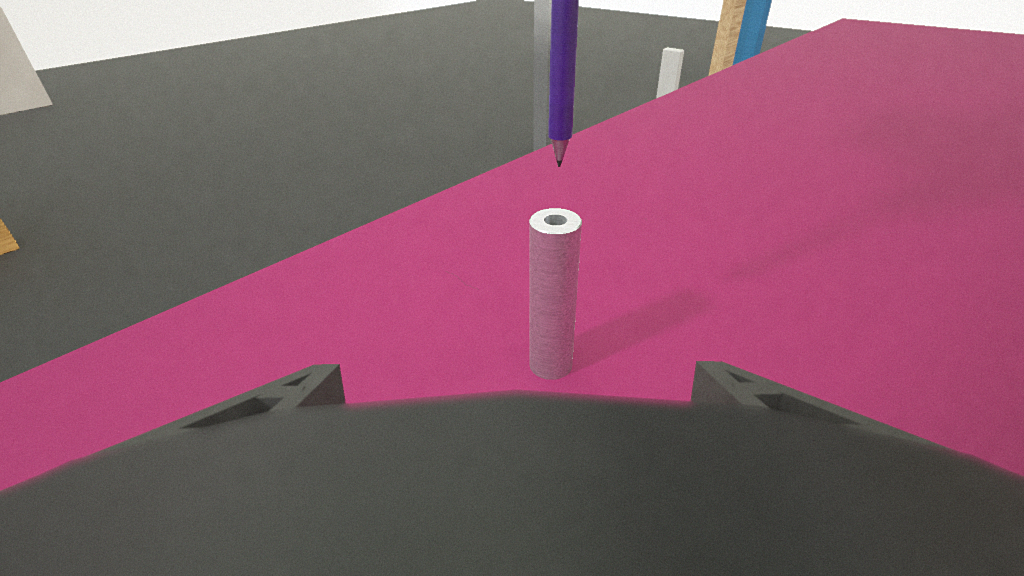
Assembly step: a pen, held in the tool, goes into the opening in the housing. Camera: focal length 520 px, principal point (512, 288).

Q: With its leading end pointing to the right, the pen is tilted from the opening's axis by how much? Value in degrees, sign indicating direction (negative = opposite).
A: 0.0

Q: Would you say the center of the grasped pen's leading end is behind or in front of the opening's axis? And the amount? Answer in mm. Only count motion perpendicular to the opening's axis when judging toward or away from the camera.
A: 4.4 mm behind

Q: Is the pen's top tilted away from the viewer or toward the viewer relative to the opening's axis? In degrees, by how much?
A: 0.2° toward

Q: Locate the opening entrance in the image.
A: (555, 219)

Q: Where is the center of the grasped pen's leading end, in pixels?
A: (559, 166)

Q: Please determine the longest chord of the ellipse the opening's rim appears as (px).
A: 24

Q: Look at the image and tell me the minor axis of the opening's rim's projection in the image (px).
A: 11

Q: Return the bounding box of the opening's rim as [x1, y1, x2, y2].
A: [543, 214, 567, 225]

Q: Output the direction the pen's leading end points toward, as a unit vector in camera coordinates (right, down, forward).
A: [0.02, 0.81, 0.59]

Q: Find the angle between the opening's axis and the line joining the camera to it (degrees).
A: 61.6

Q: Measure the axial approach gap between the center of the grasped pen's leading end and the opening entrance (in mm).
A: 16.7

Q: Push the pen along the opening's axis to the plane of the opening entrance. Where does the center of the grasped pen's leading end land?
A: (557, 213)

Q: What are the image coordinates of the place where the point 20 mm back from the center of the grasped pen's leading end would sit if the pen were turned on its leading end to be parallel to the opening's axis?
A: (561, 102)
